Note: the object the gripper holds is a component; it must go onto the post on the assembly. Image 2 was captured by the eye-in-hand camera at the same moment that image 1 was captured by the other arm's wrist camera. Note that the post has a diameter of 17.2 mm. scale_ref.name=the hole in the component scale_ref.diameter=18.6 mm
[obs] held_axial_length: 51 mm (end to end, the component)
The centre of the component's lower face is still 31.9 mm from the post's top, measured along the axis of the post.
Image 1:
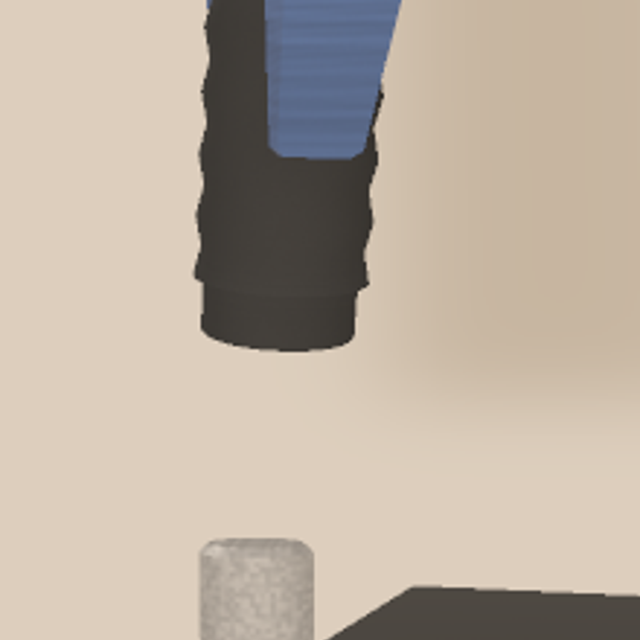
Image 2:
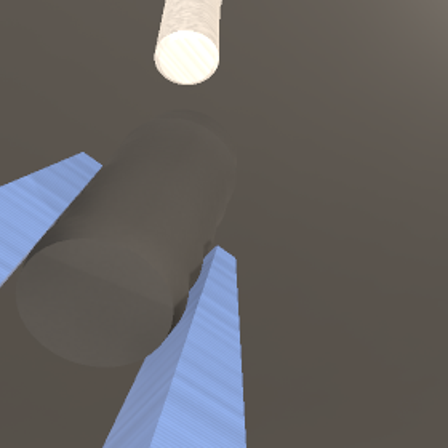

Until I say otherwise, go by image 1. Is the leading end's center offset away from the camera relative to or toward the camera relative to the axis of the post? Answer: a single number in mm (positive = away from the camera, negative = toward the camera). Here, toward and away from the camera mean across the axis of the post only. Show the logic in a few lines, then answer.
Image 1: leading end at [276, 332], post at [255, 542]
Image 2: leading end at [187, 154], post at [186, 60]
Let g be the gap along the axis, d the offset away from image 1's camera, and s the offset to the right in image 1
s ≈ 3.7 mm
In image 1 it looks 32.5 mm out along the axis: 0.99 g + 0.11 d = 32.5
In image 2 it looks 2.4 mm across the axis (right is positive): 0.71 d - 0.7 s = 2.4
Solving: g = 32.0 mm, d = 7.0 mm
Answer: 7.0
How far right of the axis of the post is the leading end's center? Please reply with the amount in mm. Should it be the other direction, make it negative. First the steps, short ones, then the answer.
Leading end at [276, 332], post at [255, 542]
Gap along the axis ≈ 31.9 mm
Pushed straight on, it lands at [279, 537]
Its miss has a component of 24.2 px right
Scale that way ≈ 6.57 px/mm
Offset = 24.2 / 6.57 = 3.7 mm
Answer: 3.7
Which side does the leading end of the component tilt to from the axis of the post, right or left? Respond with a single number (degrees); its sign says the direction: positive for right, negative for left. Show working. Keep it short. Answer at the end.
Leading end at [276, 332]
20 mm back along its center line: [284, 205]
If it were straight, that would be at [274, 204]
The difference has a component of 9.4 px right
At about 6.55 px/mm, that's 9.4 / 6.55 = 1.4 mm
Its tail end leans asin(1.4 / 20) = 4° that way, so its leading end points left
Answer: -4
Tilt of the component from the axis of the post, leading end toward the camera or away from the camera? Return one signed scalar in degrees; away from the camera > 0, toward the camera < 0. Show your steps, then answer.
If it were straight, the component would be seen about 92° from end-on
It's seen about 76° from end-on
Its tail end leans 92 - 76 = 16° toward the camera, so its leading end points away from the camera
Answer: 16
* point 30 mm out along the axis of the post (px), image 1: [252, 344]
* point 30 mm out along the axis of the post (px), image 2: [180, 123]
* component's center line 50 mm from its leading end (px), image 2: [97, 301]
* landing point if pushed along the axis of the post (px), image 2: [193, 84]
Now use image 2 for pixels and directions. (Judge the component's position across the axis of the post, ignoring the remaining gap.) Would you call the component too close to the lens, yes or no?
No
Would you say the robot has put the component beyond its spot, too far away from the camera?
Yes
